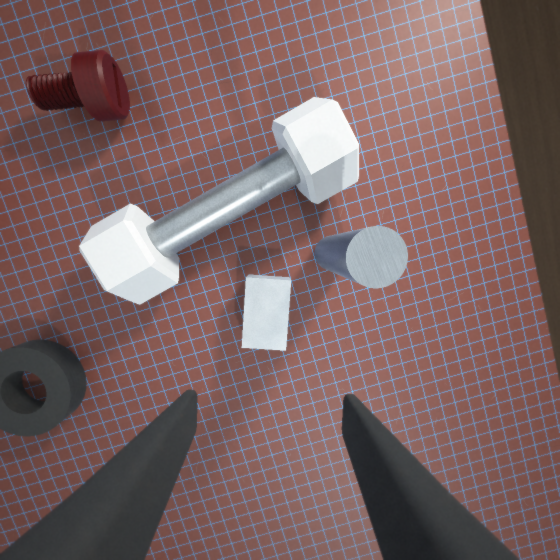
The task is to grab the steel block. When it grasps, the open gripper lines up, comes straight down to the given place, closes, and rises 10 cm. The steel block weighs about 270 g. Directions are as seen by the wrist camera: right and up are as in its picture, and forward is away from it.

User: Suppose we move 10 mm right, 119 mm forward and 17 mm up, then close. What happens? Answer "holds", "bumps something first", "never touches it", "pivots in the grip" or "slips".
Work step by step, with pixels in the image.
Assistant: Open fingertips: (254, 317) and (322, 319)
Their height above the table: 13 mm
Way in: a finger hits the steel block at (253, 311).
Answer: bumps something first

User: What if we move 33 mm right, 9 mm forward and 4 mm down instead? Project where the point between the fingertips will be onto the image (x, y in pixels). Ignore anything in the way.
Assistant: (360, 413)

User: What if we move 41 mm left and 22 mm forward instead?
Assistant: (171, 388)

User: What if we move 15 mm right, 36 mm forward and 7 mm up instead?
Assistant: (305, 363)

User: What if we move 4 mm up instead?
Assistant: (270, 398)
